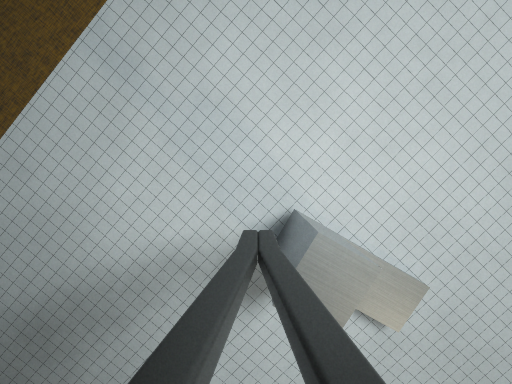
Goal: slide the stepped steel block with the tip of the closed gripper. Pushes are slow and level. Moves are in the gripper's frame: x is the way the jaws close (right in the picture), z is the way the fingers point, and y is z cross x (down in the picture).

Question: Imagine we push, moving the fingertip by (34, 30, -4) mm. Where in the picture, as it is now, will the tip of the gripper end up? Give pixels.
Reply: (313, 286)

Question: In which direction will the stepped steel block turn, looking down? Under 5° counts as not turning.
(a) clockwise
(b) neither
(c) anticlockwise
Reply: c

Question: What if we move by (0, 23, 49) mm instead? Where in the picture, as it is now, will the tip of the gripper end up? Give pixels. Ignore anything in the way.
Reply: (258, 236)

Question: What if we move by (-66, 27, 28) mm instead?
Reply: (172, 253)

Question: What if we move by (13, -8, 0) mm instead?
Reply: (279, 224)

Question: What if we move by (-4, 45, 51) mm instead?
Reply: (253, 257)

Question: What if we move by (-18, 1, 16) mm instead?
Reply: (231, 227)

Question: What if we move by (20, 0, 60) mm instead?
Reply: (280, 207)

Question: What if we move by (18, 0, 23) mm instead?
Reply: (284, 222)
